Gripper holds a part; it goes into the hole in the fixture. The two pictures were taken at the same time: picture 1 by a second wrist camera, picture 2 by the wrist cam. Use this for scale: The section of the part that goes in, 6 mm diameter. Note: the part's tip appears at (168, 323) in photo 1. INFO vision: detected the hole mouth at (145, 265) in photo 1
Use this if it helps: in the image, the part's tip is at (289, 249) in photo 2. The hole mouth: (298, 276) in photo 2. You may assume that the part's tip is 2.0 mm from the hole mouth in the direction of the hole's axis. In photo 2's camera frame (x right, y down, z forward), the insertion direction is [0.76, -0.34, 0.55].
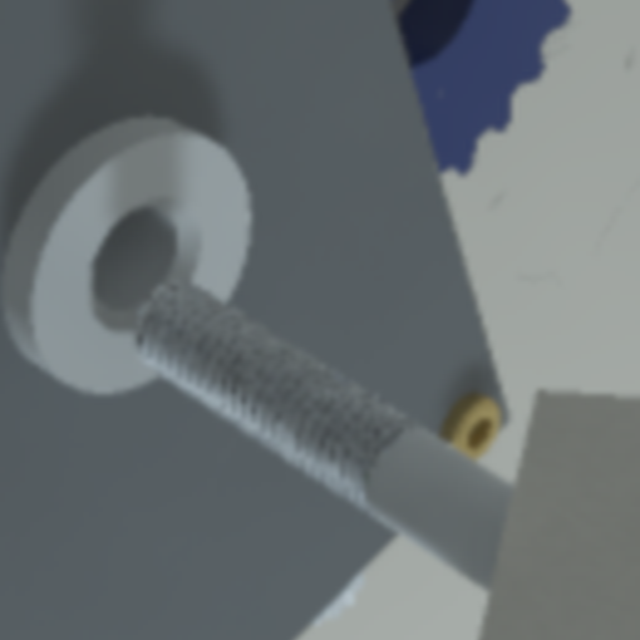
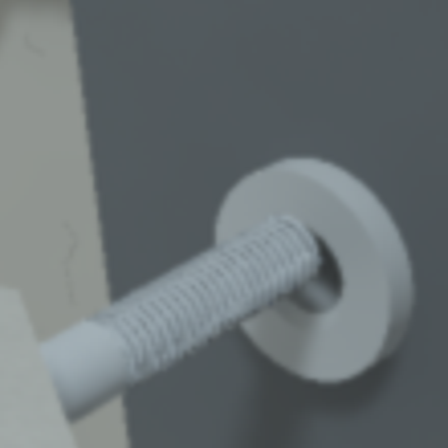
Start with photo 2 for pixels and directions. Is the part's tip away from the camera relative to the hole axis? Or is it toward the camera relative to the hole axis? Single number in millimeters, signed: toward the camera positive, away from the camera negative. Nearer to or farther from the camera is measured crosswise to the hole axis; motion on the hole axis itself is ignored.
2.6

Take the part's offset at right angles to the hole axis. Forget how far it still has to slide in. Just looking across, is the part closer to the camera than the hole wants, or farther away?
closer

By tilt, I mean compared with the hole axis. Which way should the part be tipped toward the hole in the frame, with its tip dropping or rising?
dropping
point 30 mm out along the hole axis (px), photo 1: (504, 481)
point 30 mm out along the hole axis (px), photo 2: (12, 422)
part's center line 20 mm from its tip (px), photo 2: (109, 353)
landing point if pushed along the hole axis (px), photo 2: (306, 241)
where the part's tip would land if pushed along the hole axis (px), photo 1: (148, 310)
